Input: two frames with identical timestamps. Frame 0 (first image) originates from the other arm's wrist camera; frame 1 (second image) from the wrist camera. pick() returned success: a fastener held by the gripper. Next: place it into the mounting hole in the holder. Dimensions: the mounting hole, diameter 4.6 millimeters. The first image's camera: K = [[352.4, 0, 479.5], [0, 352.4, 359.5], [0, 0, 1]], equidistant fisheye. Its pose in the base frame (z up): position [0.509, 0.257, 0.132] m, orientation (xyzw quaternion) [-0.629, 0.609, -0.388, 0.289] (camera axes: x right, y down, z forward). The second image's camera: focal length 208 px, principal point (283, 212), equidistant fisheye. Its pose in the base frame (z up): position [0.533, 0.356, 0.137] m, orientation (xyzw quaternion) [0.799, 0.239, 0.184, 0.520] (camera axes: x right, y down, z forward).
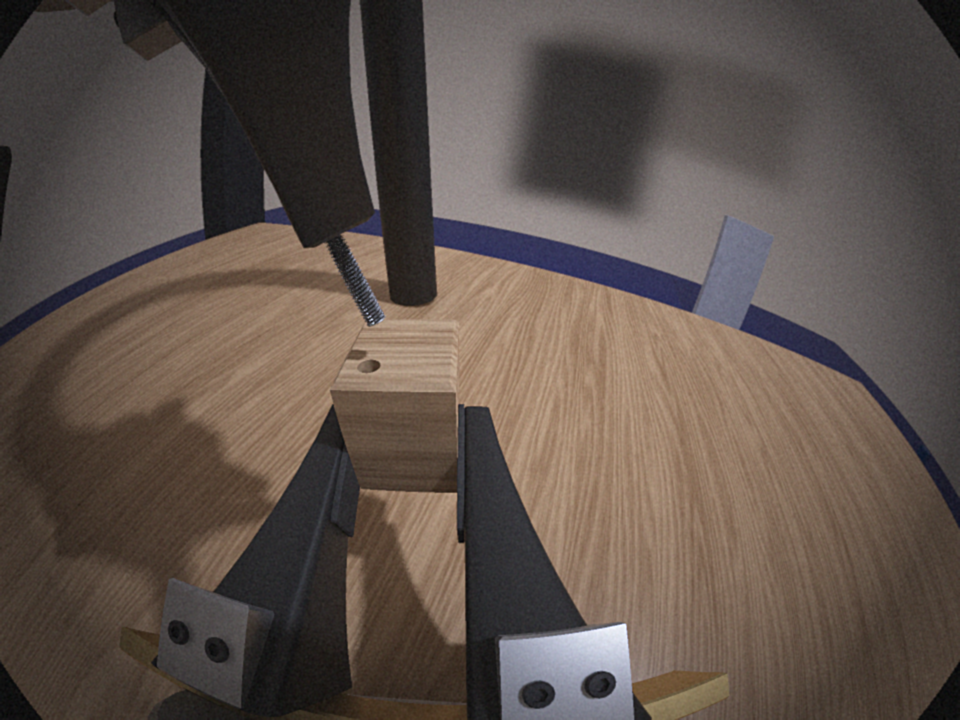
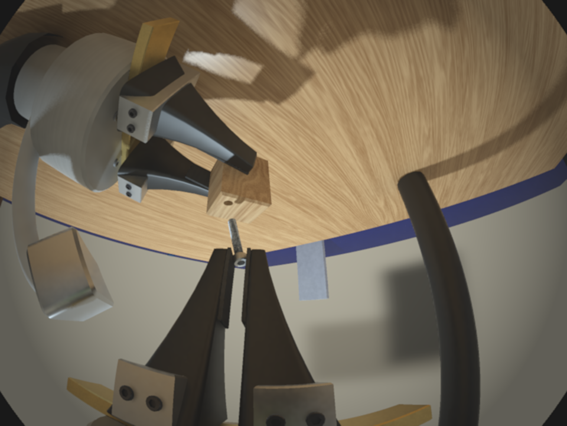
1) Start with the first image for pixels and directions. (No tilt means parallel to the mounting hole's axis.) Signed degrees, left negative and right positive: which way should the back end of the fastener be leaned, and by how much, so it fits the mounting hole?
+20°
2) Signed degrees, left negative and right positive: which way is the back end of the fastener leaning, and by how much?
-20°
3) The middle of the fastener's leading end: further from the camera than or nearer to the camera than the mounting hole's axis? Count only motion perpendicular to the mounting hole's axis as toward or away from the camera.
Further
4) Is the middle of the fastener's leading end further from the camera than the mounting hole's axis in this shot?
Yes
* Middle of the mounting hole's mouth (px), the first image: (368, 366)
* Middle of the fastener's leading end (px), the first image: (376, 321)
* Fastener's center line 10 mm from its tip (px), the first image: (351, 274)
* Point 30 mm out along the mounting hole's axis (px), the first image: (348, 205)
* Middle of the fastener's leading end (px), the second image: (231, 221)
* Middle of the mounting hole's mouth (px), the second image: (228, 203)
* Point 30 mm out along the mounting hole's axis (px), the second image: (227, 264)
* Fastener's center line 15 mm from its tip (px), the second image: (237, 245)
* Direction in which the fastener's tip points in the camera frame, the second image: [-0.32, -0.66, 0.69]
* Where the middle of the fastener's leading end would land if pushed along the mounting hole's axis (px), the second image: (232, 206)
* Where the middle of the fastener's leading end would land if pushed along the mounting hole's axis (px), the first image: (381, 358)
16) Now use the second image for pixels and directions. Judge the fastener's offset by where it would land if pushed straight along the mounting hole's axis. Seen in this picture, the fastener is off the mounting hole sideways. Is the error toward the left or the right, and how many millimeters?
Toward the right, 2 mm
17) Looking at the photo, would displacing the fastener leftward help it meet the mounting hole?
Yes
